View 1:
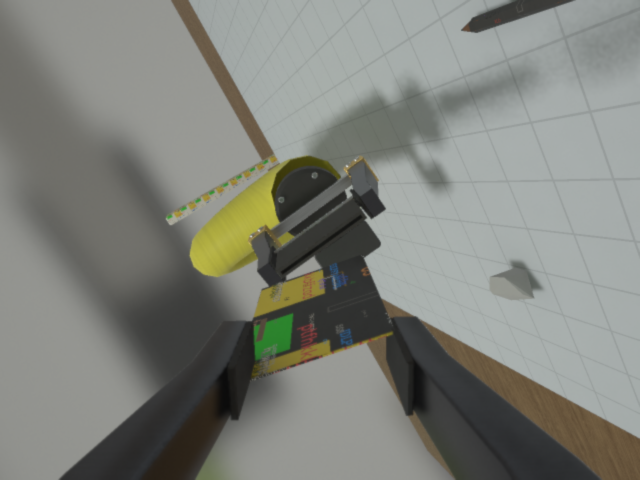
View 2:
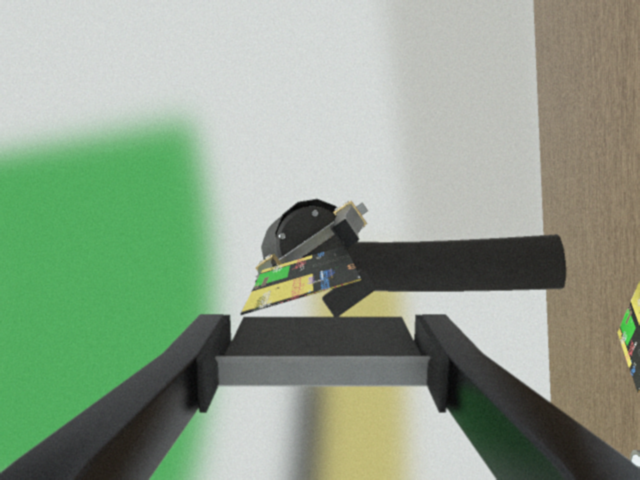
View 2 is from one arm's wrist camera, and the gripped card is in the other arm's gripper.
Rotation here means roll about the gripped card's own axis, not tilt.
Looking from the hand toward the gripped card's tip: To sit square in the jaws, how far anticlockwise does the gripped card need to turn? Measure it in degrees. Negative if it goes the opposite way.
-18
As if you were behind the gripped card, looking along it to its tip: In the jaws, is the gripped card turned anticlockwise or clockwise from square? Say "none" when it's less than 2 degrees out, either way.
anticlockwise
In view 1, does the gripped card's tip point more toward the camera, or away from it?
away
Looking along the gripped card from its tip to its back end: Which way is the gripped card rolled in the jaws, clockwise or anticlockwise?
clockwise
